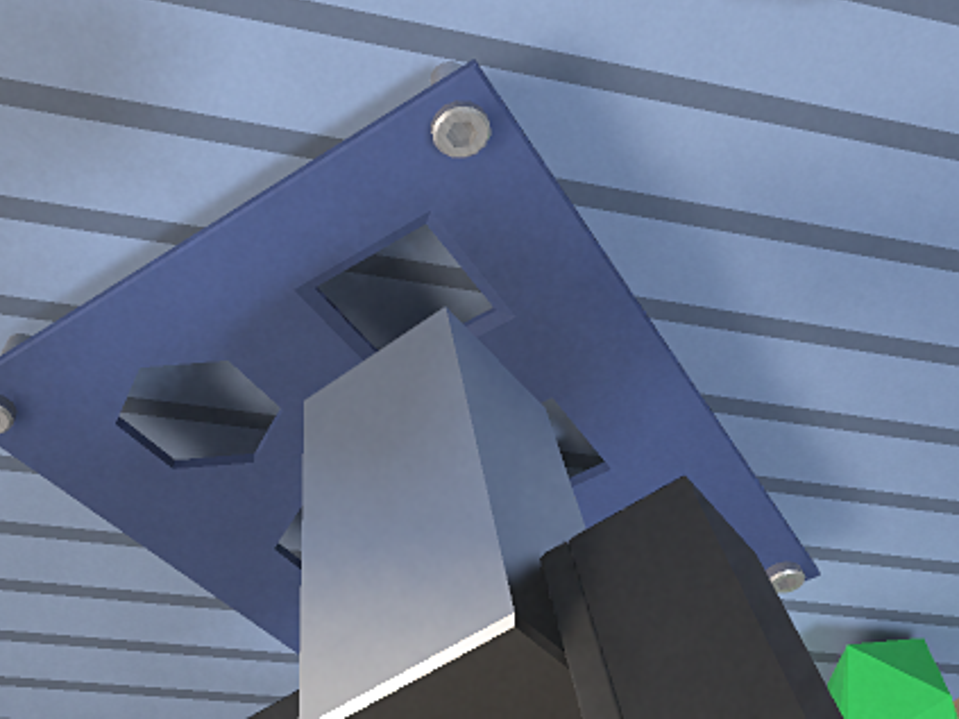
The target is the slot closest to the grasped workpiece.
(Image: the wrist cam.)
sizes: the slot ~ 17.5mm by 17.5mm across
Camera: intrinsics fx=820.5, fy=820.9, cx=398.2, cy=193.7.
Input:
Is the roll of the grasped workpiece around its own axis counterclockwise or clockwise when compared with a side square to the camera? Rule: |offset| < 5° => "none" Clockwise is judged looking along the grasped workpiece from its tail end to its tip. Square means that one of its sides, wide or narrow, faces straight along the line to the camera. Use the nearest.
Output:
counterclockwise
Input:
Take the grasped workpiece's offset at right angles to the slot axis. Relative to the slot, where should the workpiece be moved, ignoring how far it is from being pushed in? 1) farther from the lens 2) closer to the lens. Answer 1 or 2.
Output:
1
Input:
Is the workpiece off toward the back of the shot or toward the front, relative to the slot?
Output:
Toward the front
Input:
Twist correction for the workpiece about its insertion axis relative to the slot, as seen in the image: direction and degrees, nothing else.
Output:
clockwise 3.7°
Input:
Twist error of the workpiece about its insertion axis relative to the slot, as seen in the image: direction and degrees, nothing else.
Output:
counterclockwise 3.7°
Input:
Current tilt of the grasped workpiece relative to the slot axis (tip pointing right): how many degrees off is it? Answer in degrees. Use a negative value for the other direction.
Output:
-2.8
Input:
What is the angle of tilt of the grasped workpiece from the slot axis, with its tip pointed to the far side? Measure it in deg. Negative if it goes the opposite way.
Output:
2.6
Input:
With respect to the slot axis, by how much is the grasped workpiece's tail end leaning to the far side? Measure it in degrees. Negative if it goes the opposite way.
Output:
-2.6
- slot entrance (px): [407, 303]
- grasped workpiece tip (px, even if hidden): [426, 401]
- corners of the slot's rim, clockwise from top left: [314, 292], [426, 227], [497, 314], [389, 371]
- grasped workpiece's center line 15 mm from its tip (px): [448, 536]
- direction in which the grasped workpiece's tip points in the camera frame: [-0.09, -0.49, 0.87]
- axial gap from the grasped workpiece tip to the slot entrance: 29 mm
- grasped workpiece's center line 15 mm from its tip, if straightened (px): [440, 543]
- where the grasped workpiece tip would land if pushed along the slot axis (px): [410, 227]
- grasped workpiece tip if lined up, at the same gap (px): [421, 485]
